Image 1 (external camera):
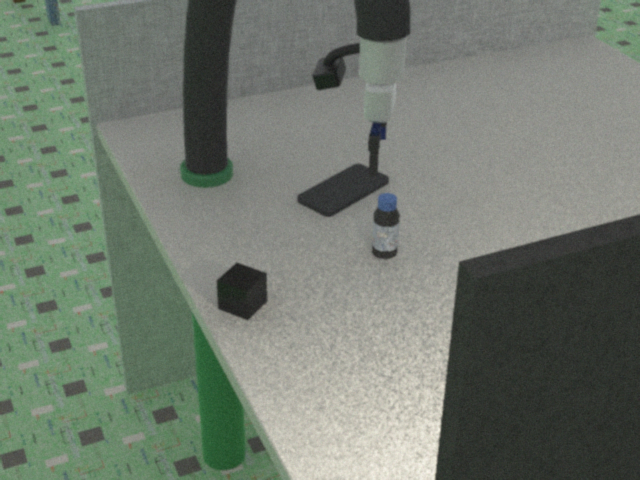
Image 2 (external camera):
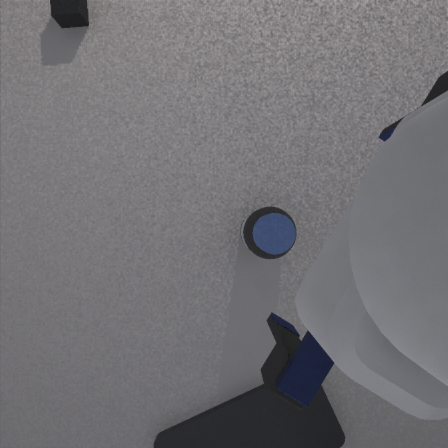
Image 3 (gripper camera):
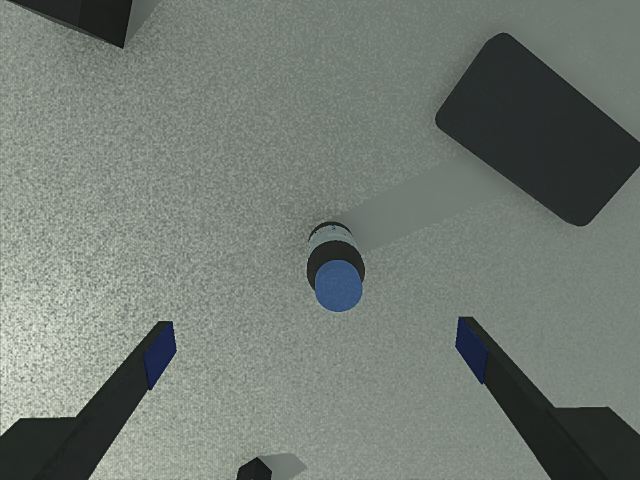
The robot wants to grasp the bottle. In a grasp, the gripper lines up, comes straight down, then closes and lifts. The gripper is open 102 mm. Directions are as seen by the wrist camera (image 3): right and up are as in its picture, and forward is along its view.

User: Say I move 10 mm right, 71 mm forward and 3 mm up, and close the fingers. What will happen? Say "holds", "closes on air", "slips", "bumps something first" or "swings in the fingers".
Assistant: closes on air

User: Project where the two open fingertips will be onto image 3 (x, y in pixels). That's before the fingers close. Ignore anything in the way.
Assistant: (246, 295) and (425, 292)

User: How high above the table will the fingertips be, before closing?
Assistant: 103 mm

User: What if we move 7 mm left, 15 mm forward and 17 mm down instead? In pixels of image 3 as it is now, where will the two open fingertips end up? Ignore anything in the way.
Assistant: (174, 367) and (425, 362)

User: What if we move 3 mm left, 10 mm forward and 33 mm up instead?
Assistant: (177, 243) and (437, 240)
